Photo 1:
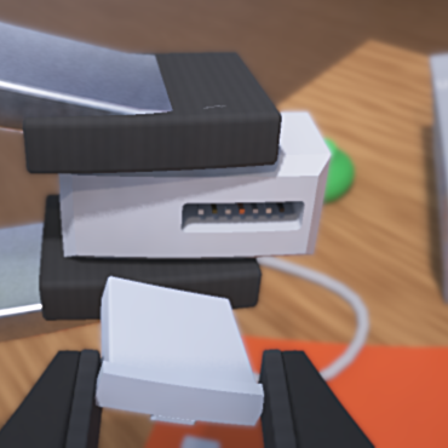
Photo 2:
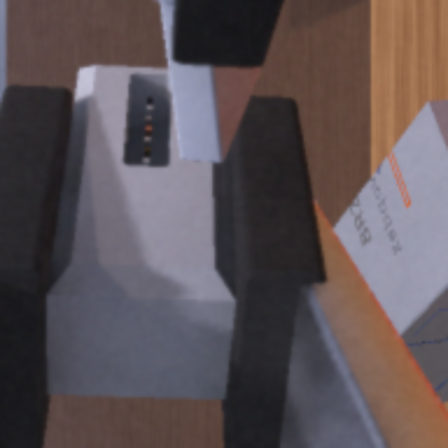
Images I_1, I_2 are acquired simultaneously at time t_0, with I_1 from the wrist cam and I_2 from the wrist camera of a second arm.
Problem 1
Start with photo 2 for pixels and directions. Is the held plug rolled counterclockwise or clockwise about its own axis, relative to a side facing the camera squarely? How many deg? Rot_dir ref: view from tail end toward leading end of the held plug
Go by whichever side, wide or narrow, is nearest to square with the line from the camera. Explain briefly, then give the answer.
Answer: Across its leading end, its midline runs from (201, 113) to (243, 116)
Square to the camera, that would run from (201, 117) to (243, 112)
So it's rolled about 18° clockwise
Answer: 18° clockwise
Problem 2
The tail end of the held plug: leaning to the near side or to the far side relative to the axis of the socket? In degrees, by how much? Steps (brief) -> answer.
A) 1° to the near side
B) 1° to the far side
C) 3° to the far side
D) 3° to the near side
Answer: If it were straight, the held plug would be seen about 53° from end-on
It's seen about 56° from end-on
Its tail end leans 56 - 53 = 3° to the far side, so its leading end points to the near side
Answer: C
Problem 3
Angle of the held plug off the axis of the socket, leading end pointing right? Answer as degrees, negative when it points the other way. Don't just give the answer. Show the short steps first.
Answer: Leading end at (222, 115)
10 mm back along its center line: (213, 33)
If it were straight, that would be at (229, 35)
The difference has a component of 15.8 px left
At about 9.94 px/mm, that's 15.8 / 9.94 = 1.6 mm
Its tail end leans asin(1.6 / 10) = 9° that way, so its leading end points right
Answer: 9
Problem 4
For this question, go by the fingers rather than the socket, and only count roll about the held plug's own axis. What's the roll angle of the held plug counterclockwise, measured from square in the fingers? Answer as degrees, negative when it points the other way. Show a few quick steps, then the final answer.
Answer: Across its leading end, its midline runs from (201, 113) to (243, 116)
Square in the fingers, that would run from (201, 117) to (243, 113)
So it's rolled about 17° clockwise
Answer: -17
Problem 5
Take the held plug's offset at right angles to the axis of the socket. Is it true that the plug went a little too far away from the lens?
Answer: No
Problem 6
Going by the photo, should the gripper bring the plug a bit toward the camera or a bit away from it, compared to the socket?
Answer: A bit away from the camera, 11.0 mm.
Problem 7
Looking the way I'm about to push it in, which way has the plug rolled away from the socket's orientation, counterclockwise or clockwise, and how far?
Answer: Clockwise, 16°.
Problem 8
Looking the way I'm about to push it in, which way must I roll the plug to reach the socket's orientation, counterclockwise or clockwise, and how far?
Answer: Counterclockwise, 16°.
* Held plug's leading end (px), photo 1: (165, 300)
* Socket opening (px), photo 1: (243, 217)
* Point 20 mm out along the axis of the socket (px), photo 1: (266, 312)
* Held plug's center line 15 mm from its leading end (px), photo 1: (177, 370)
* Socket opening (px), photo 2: (148, 117)
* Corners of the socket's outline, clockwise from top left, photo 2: (129, 73), (172, 75), (170, 167), (122, 165)
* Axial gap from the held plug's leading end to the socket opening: 9.3 mm
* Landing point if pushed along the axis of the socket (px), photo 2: (216, 183)
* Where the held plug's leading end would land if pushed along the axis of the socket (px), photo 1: (164, 259)
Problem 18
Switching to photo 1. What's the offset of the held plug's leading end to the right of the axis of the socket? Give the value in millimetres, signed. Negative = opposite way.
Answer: -12.3
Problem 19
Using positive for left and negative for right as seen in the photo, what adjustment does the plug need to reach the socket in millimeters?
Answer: -12.3 mm
